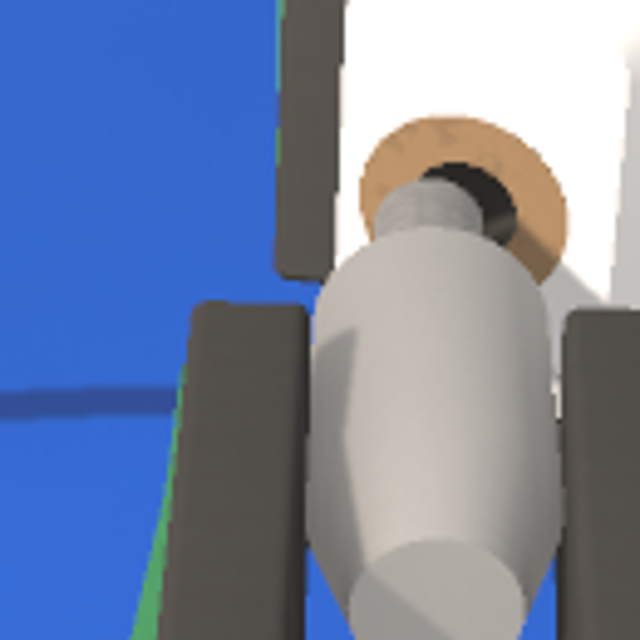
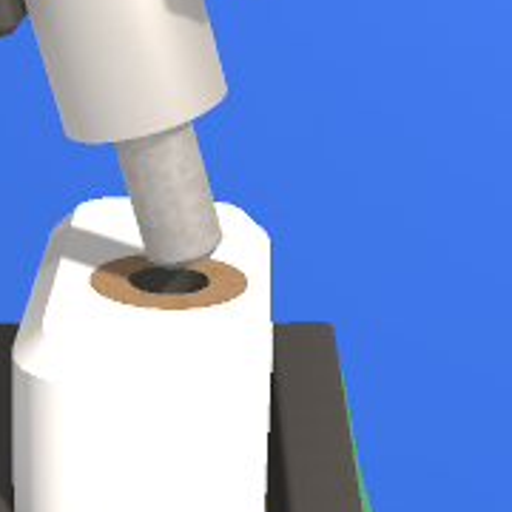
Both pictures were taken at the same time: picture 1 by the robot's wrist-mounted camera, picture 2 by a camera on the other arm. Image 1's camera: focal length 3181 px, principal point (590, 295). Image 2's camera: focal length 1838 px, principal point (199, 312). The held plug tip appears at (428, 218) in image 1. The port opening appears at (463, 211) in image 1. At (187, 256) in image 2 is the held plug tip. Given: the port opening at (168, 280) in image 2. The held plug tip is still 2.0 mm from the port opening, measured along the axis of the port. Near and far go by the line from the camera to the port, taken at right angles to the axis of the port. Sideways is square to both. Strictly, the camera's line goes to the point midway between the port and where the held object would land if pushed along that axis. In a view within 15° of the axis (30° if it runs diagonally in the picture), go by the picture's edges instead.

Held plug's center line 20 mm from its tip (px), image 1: (433, 432)
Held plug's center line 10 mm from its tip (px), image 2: (149, 123)
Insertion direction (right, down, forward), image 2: [-0.03, 0.93, 0.37]
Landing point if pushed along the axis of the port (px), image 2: (187, 283)
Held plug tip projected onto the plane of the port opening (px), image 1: (439, 199)

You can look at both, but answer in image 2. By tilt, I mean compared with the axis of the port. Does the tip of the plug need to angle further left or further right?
Further left

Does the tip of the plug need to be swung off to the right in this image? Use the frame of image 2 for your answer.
No.

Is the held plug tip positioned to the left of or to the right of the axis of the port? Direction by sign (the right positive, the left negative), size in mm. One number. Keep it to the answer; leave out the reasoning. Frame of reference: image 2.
1.3

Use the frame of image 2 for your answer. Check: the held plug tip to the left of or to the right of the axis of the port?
Right

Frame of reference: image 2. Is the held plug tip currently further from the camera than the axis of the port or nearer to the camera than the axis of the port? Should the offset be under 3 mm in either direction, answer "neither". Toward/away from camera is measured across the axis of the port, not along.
neither

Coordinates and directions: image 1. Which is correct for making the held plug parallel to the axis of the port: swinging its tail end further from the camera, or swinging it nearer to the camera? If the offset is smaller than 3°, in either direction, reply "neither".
Further

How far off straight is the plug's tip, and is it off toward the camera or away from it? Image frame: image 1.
9°, away from the camera
